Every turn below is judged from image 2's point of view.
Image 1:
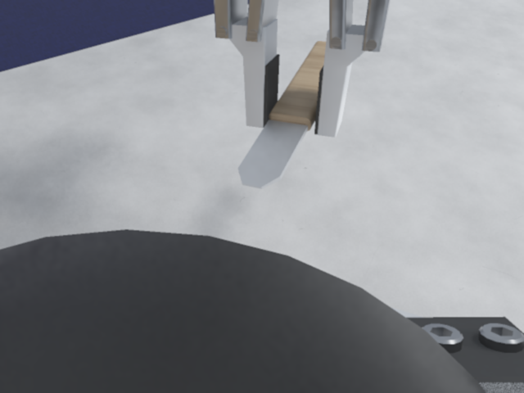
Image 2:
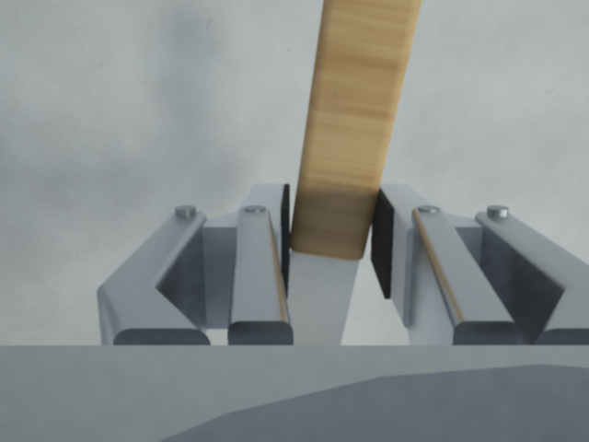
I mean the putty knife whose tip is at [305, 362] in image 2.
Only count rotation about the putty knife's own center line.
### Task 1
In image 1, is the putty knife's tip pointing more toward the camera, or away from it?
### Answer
toward
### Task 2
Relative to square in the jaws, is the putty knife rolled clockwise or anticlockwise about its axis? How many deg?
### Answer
clockwise, 4°
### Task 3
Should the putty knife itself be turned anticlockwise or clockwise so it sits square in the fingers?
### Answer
anticlockwise
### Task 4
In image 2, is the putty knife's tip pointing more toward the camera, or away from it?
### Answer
away
